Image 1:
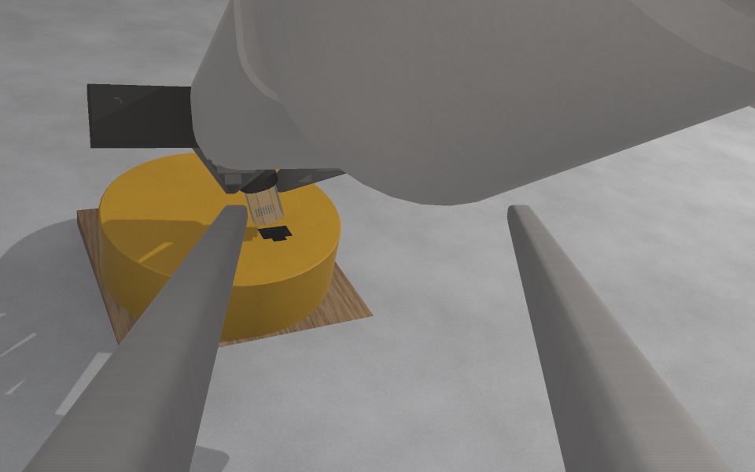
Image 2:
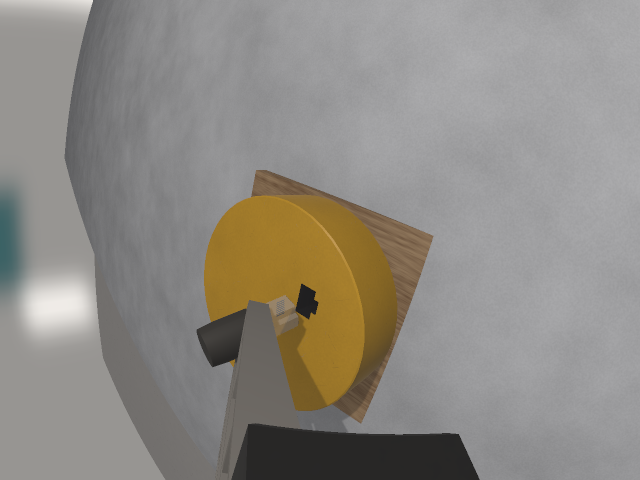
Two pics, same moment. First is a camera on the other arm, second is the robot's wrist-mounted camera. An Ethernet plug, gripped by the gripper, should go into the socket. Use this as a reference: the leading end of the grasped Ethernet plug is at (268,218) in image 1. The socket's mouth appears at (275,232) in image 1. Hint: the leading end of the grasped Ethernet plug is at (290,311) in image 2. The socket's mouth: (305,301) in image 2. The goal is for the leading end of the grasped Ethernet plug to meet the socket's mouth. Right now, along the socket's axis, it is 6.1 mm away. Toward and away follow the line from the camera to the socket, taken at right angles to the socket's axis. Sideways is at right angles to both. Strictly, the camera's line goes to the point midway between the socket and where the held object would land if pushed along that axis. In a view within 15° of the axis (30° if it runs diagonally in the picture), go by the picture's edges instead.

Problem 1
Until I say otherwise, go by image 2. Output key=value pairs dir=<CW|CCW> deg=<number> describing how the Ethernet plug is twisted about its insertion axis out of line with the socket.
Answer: dir=CW deg=6.6

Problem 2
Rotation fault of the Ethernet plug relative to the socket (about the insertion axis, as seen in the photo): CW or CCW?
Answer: CW

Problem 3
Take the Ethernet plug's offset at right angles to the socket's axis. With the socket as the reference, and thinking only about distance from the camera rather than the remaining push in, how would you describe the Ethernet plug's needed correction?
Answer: Closer to the camera

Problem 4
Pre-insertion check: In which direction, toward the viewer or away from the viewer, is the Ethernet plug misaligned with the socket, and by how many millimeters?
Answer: Away from the viewer, 2.9 mm

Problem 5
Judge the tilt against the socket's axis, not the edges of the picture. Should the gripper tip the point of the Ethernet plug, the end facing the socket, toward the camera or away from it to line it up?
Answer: Away from it

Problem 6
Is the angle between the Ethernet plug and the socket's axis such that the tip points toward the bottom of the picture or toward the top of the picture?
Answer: Up

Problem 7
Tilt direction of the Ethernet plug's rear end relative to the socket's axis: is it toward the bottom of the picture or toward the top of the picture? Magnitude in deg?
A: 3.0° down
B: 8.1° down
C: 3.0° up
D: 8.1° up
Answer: A

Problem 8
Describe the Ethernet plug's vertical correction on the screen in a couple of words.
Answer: Move it up

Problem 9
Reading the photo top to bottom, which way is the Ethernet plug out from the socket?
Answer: Toward the bottom
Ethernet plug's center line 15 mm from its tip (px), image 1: (259,184)
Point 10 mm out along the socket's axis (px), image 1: (278,211)
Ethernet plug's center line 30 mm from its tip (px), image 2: (215,343)
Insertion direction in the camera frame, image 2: [0.61, -0.10, 0.79]
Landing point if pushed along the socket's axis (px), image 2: (301,307)
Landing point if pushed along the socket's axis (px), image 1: (266,231)
